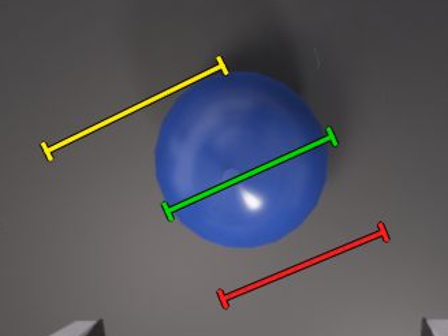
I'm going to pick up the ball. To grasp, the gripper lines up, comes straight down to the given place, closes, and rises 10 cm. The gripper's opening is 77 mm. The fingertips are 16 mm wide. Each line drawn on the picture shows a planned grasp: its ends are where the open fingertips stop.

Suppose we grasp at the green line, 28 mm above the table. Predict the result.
It's held firmly, and lifts cleanly.
